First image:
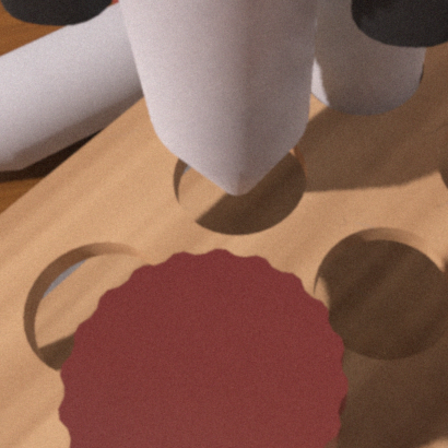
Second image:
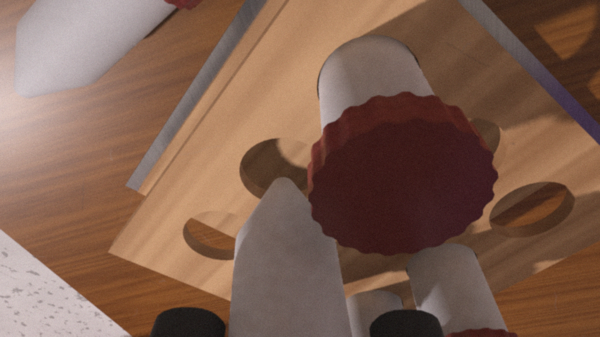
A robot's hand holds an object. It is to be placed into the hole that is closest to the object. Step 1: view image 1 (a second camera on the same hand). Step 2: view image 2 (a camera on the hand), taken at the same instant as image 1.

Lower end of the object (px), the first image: (237, 180)
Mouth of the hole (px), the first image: (240, 176)
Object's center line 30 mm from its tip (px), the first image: (222, 15)
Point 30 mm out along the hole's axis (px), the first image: (205, 12)
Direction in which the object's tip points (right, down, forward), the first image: [-0.08, 0.38, 0.92]
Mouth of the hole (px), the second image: (282, 173)
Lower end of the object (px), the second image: (282, 185)
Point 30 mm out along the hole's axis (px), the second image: (275, 296)
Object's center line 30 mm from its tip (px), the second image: (288, 311)
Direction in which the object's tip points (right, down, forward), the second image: [-0.07, -0.63, 0.77]
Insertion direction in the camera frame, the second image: [0.00, -0.63, 0.77]
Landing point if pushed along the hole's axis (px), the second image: (283, 180)
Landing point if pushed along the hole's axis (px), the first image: (238, 187)

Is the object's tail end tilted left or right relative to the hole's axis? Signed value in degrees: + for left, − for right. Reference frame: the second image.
-4

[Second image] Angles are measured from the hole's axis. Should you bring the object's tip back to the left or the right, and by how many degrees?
The right, 4°

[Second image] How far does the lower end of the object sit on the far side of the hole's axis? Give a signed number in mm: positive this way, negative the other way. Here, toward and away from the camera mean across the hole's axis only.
1.9
